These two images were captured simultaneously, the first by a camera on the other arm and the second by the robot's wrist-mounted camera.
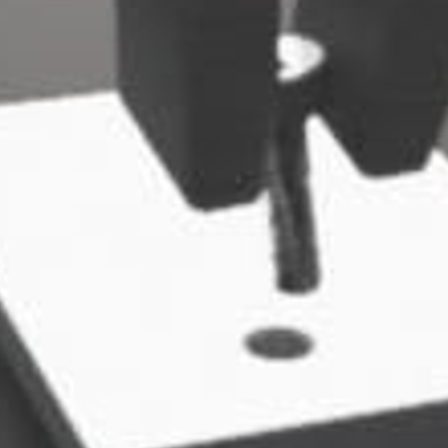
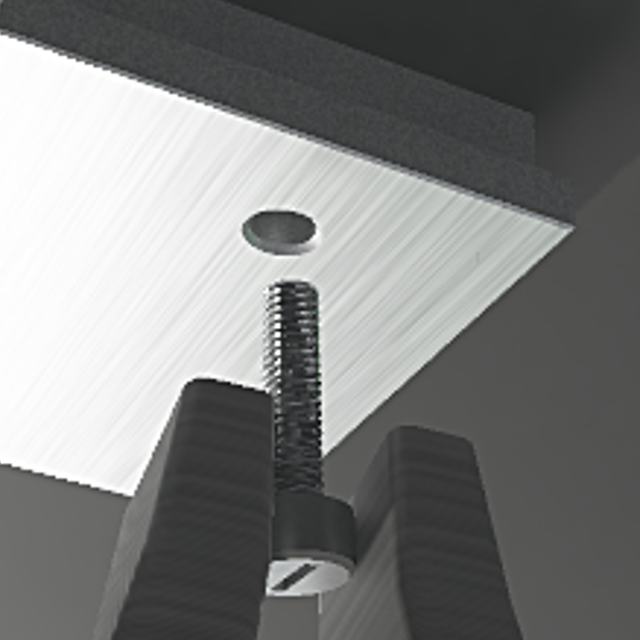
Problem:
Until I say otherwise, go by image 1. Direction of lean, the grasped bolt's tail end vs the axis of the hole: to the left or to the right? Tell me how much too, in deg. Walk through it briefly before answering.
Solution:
Tip at (298, 286)
20 mm back along its center line: (281, 123)
If it were straight, that would be at (304, 122)
The difference has a component of 22.9 px to the left
At about 9.33 px/mm, that's 22.9 / 9.33 = 2.5 mm
Its tail end leans asin(2.5 / 20) = 7° that way, so its tip points to the right
Answer: 7 degrees left
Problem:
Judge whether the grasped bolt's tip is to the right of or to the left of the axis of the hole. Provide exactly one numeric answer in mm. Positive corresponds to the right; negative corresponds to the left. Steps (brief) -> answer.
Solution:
Tip at (298, 286), hole at (279, 343)
Gap along the axis ≈ 9.8 mm
Pushed straight in, it lands at (295, 362)
Its miss has a component of 17.3 px to the right
Scale that way ≈ 8.81 px/mm
Offset = 17.3 / 8.81 = 2.0 mm
Answer: 2.0
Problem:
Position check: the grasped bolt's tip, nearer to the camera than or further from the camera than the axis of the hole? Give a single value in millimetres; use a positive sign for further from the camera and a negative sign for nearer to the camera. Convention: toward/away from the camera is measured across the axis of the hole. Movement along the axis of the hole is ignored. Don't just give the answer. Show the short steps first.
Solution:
Image 1: tip at (298, 286), hole at (279, 343)
Image 2: tip at (290, 292), hole at (282, 233)
Let g be the gap along the axis, d the offset away from image 1's camera, and s the offset to the right in image 1
s ≈ 2.0 mm
In image 1 it looks 6.4 mm out along the axis: 0.87 g + 0.49 d = 6.4
In image 2 it looks 1.5 mm across the axis (right is positive): -0.68 d - 0.73 s = 1.5
Solving: g = 9.8 mm, d = -4.4 mm
Answer: -4.4
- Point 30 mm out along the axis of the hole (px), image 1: (286, 103)
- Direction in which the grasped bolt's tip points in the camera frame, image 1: [0.08, 0.87, 0.49]
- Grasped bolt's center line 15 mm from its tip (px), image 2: (292, 437)
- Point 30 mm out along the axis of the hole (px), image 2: (253, 504)
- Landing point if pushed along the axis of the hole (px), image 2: (298, 211)
